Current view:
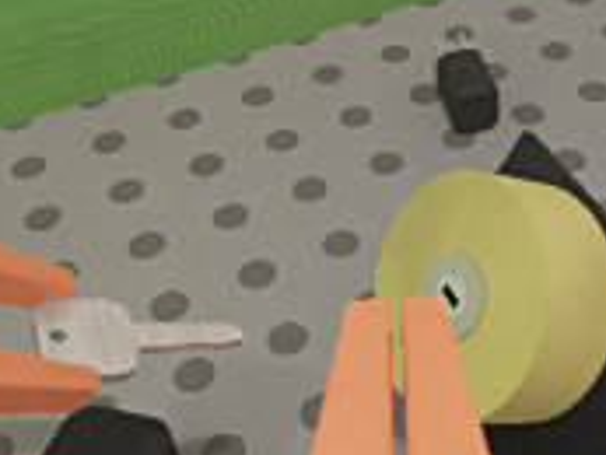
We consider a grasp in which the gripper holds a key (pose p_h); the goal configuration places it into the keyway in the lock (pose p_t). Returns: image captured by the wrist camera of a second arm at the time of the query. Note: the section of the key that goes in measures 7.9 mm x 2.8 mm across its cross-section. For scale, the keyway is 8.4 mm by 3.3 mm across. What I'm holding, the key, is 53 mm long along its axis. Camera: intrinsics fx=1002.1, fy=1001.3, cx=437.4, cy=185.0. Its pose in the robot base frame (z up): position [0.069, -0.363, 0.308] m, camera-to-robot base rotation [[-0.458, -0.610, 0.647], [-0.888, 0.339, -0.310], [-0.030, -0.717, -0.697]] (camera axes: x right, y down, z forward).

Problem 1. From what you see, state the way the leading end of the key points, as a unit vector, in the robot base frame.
[-0.03, -0.87, -0.49]

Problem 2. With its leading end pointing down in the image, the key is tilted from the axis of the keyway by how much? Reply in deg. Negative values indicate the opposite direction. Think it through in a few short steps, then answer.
Leading end at (240, 337)
50 mm back along its center line: (47, 340)
If it were straight, that would be at (54, 330)
The difference has a component of 11.3 px down in the image
At about 4.28 px/mm, that's 11.3 / 4.28 = 2.6 mm
Its back end leans asin(2.6 / 50) = 3° that way, so its leading end points up in the image
=> -3

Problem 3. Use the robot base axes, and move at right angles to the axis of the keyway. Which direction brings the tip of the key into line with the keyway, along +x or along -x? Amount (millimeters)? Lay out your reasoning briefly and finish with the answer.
Move down in the image ≈ -15.6 mm, along [-0.66, 0.43, -0.61]
Move farther from the camera ≈ -5.9 mm, along [0.75, 0.38, -0.54]
x: -15.6 × -0.66 + -5.9 × 0.75 = 5.9 mm
=> 5.9 mm +x

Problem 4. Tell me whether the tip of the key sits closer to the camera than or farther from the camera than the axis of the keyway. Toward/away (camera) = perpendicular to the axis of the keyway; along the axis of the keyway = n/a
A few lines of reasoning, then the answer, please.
Leading end at (240, 337), keyway at (450, 296)
Gap along the axis ≈ 70.1 mm
Pushed straight in, it lands at (434, 345)
Its miss has a component of 12.6 px farther from the camera
Scale that way ≈ 2.14 px/mm
Offset = 12.6 / 2.14 = 5.9 mm
=> Farther

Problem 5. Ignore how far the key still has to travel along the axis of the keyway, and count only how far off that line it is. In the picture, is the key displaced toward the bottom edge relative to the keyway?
Yes

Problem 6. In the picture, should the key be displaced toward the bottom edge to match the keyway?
No

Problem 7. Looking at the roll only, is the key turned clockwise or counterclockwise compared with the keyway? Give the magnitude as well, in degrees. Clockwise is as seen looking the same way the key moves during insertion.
Unclear from this view: somewhere between 44 degrees clockwise and 4 degrees counterclockwise. I'd look again from closer, or from another side.

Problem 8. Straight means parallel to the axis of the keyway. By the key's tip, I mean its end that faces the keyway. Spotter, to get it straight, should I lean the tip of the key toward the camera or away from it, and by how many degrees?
Away from the camera, 5°

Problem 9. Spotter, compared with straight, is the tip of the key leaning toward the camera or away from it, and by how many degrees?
Toward the camera, 5°

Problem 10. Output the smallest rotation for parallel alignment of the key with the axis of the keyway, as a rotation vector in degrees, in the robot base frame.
[5, -1, 1]
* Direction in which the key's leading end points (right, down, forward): [0.80, 0.08, 0.59]
